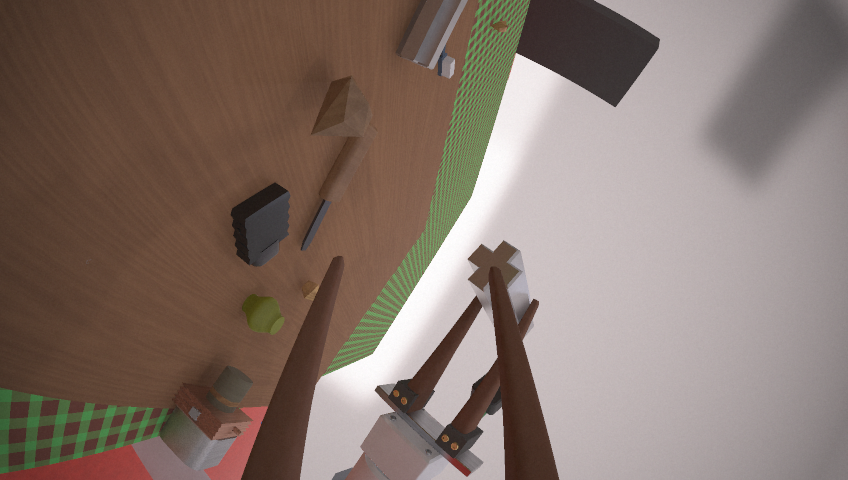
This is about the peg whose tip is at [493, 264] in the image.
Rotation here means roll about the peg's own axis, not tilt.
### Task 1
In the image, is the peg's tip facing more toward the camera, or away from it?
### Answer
Toward
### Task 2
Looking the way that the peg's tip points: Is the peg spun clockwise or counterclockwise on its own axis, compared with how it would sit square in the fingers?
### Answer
Counterclockwise
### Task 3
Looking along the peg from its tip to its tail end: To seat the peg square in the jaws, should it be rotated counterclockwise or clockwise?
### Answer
Counterclockwise
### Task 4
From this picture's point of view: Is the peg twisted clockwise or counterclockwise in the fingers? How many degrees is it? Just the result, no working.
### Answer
Clockwise, 5 deg
